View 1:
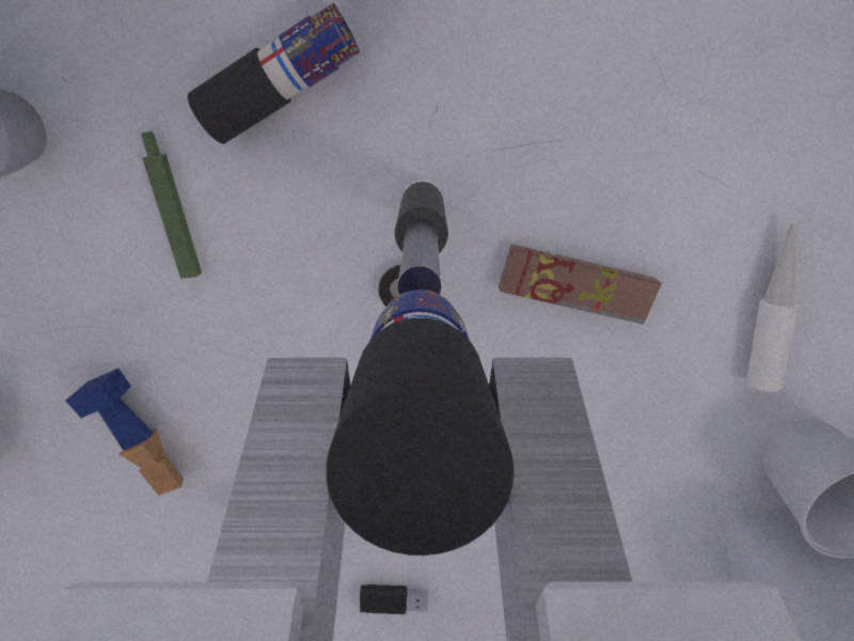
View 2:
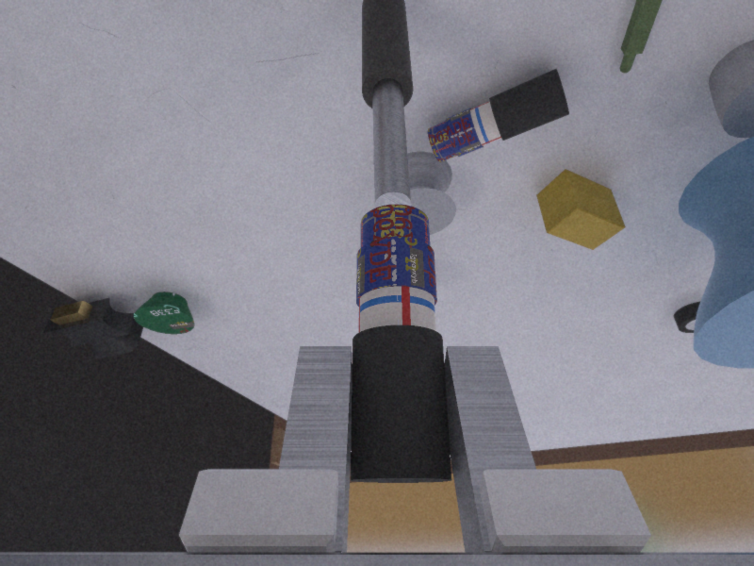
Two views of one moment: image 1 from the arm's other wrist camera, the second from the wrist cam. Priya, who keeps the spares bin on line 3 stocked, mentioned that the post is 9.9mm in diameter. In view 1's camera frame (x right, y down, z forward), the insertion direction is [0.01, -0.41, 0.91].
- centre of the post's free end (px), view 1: (419, 287)
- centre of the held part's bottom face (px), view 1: (419, 328)
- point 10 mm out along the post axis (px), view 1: (419, 302)
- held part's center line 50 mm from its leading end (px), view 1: (419, 433)
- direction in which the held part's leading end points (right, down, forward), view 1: [0.00, -0.27, 0.96]
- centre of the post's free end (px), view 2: (393, 205)
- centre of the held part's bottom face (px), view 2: (394, 222)
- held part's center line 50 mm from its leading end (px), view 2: (399, 428)
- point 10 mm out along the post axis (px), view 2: (394, 233)
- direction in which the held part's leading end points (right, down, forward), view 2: [0.00, -0.91, 0.40]
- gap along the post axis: 11.0 mm
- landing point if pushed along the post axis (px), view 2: (393, 190)
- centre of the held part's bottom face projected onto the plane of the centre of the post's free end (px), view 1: (420, 309)
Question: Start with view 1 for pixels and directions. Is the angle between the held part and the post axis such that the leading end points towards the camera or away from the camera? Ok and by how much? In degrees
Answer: away, 8°
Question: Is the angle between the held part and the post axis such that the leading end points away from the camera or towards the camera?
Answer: away
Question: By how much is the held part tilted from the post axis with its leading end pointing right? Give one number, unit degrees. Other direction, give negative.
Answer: 0
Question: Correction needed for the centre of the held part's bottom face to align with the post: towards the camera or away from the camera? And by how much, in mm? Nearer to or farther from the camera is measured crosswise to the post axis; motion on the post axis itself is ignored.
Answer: towards, 5.4 mm
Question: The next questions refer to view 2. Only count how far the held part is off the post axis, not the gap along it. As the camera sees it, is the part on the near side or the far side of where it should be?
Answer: the near side
